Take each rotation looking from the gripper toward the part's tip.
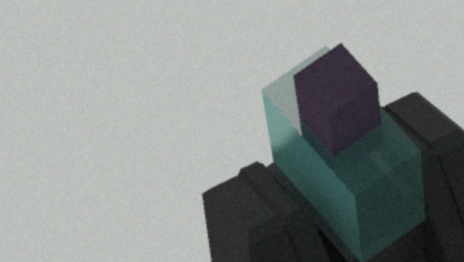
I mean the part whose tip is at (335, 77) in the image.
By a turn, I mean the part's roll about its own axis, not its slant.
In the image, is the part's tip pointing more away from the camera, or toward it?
Toward
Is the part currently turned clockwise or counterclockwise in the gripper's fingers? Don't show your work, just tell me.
Clockwise
